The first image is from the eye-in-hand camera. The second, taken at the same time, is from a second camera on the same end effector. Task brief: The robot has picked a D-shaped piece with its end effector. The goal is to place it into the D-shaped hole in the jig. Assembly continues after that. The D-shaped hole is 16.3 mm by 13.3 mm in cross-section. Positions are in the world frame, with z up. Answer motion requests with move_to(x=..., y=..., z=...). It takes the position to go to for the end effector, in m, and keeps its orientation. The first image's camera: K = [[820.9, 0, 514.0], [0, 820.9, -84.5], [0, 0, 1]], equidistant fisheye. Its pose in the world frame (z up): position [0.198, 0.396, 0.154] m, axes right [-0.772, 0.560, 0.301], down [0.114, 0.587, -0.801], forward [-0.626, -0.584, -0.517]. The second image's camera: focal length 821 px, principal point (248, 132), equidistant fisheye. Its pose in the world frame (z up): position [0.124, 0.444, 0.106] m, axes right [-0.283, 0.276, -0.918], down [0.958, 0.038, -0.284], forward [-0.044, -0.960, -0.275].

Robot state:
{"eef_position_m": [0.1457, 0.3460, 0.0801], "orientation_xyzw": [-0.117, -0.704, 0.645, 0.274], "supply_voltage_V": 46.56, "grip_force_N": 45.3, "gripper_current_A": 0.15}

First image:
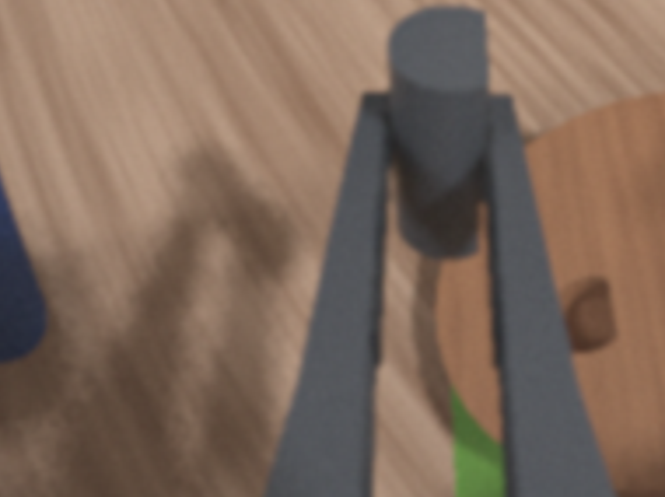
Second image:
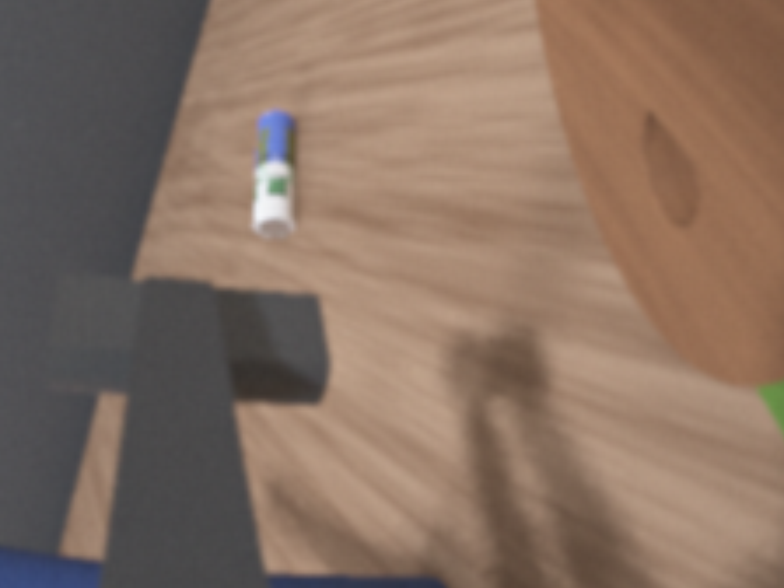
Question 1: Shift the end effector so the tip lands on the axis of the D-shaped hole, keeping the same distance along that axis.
move_to(x=0.1357, y=0.3430, z=0.0849)
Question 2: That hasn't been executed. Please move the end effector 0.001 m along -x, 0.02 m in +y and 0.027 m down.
move_to(x=0.1447, y=0.3660, z=0.0531)
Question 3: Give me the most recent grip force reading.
45.3 N
